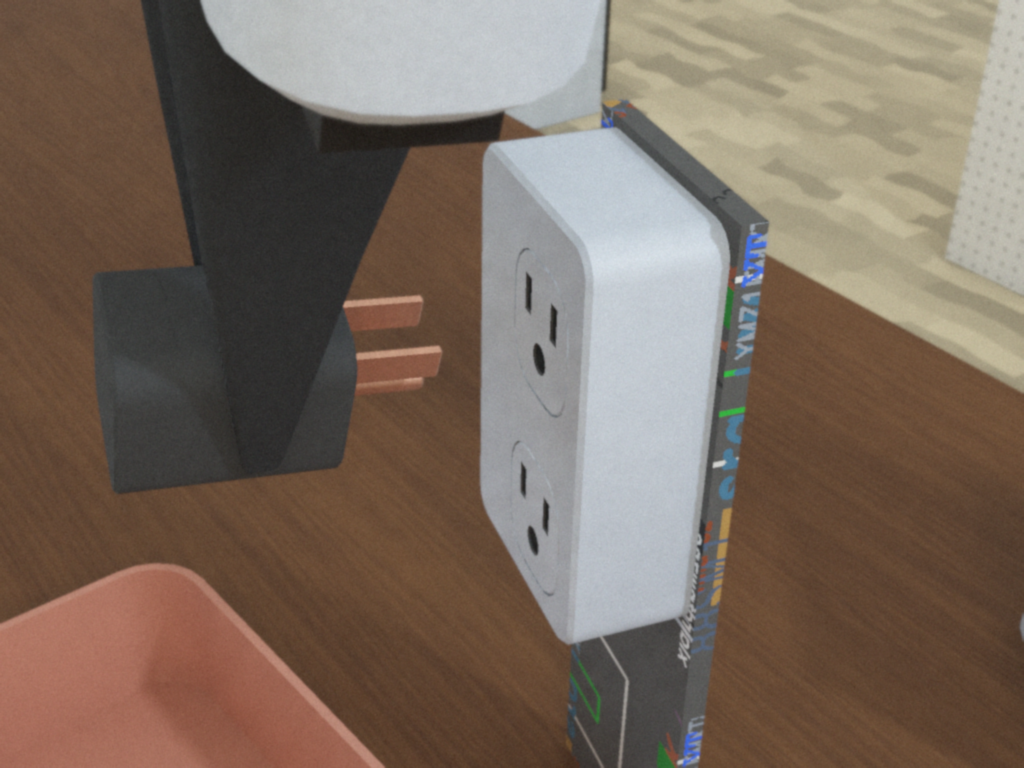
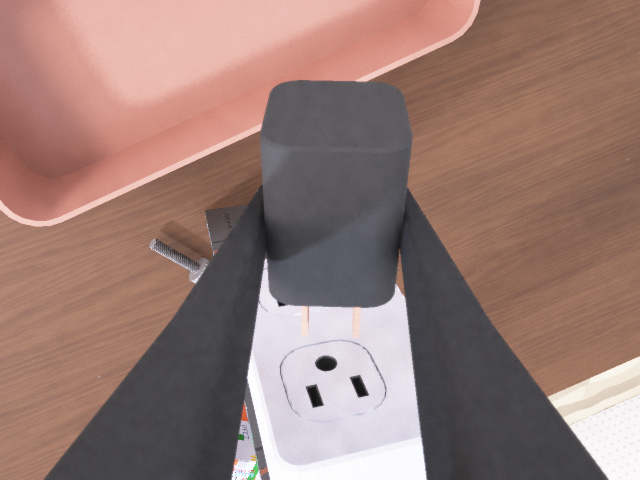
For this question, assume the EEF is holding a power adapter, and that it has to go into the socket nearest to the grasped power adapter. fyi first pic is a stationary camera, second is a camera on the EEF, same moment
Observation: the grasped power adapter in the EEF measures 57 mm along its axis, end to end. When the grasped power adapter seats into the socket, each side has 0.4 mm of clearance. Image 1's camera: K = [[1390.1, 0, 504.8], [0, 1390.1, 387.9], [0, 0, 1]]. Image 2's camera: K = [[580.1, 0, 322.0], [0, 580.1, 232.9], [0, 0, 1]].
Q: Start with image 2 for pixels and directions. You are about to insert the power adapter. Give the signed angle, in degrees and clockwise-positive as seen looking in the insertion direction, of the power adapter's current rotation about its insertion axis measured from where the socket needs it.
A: +17°

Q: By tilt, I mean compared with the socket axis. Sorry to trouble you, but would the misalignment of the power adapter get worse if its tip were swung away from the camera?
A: Yes

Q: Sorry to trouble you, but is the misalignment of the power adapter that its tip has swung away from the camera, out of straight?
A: Yes
